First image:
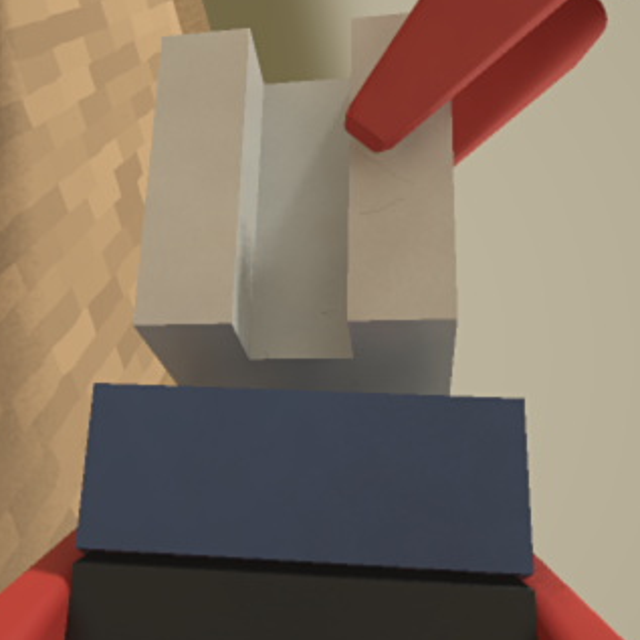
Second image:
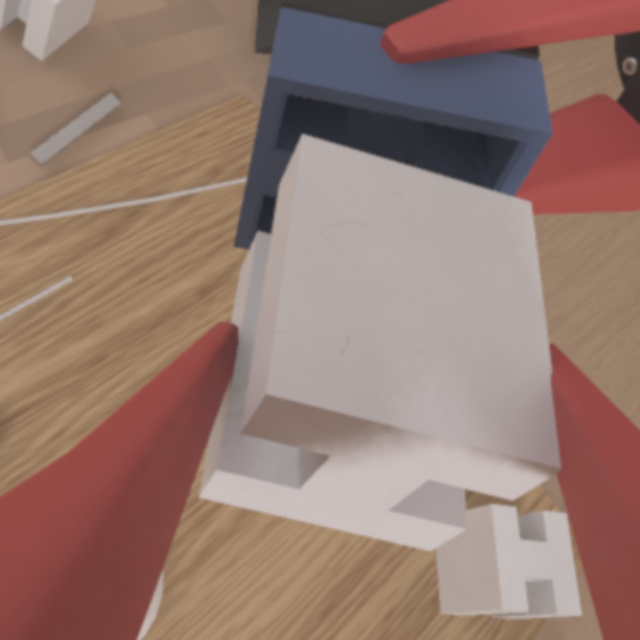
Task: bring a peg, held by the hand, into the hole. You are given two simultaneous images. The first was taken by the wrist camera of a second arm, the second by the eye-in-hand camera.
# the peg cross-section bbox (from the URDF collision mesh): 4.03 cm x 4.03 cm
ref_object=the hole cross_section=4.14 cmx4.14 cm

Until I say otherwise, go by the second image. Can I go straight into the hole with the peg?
No. Turn the peg 7 degrees anticlockwise, as seen from its rear end. Then slide it straight in.
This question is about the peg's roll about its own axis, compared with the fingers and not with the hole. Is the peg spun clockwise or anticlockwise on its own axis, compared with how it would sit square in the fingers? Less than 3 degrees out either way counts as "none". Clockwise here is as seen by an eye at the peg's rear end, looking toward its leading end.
clockwise
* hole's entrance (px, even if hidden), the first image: (301, 445)
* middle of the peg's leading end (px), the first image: (306, 375)
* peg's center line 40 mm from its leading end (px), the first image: (313, 137)
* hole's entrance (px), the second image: (373, 197)
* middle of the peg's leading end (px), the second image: (373, 238)
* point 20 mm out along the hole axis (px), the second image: (369, 283)
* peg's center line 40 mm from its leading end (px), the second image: (362, 448)
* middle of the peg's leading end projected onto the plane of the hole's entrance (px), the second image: (375, 196)
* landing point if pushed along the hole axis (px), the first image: (304, 445)
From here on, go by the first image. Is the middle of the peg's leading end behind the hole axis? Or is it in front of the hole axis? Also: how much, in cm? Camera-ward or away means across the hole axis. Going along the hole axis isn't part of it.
in front, 0.02 cm
